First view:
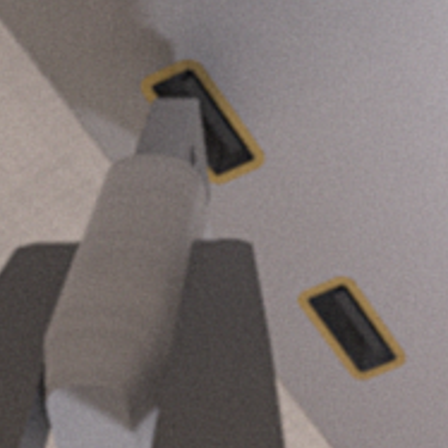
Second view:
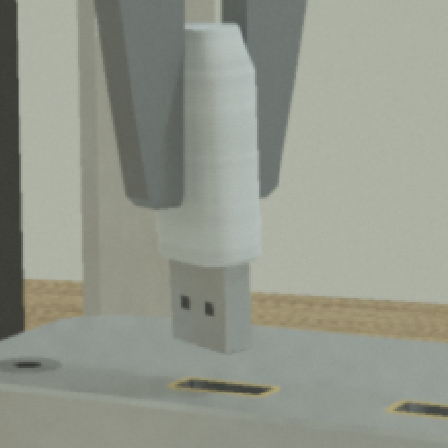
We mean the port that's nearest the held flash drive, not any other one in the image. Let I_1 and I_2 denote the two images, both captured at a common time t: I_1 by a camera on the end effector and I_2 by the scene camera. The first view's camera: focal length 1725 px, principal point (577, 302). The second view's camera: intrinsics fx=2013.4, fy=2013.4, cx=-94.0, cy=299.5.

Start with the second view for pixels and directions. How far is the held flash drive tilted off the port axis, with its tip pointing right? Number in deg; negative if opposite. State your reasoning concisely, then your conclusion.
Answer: Tip at (212, 343)
30 mm back along its center line: (204, 123)
If it were straight, that would be at (210, 122)
The difference has a component of 6.3 px left
At about 7.66 px/mm, that's 6.3 / 7.66 = 0.8 mm
Its rear end leans asin(0.8 / 30) = 2° that way, so its tip points right
So: 2

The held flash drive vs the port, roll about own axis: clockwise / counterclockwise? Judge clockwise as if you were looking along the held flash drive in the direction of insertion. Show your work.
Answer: Across its tip, its midline runs from (198, 346) to (225, 340)
Matched to the port, that would run from (204, 347) to (219, 339)
So it's rolled about 26° clockwise
So: clockwise

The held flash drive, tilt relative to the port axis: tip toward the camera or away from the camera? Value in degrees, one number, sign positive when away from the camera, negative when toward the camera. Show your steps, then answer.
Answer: If it were straight, the held flash drive would be seen about 78° from end-on
It's seen about 76° from end-on
Its rear end leans 78 - 76 = 2° toward the camera, so its tip points away from the camera
So: 2
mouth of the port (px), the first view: (204, 123)
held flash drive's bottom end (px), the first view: (182, 148)
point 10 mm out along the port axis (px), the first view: (192, 175)
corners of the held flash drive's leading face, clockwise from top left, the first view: (152, 97), (198, 97), (211, 197), (167, 196)
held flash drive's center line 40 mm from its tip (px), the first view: (99, 410)
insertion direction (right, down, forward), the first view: [-0.05, -0.61, 0.79]
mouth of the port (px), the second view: (223, 387)
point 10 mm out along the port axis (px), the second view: (223, 314)
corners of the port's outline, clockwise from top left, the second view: (173, 386), (190, 378), (274, 387), (258, 396)
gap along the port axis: 6.1 mm
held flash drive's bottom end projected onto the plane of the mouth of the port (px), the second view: (212, 387)
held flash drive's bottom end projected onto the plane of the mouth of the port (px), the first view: (190, 116)
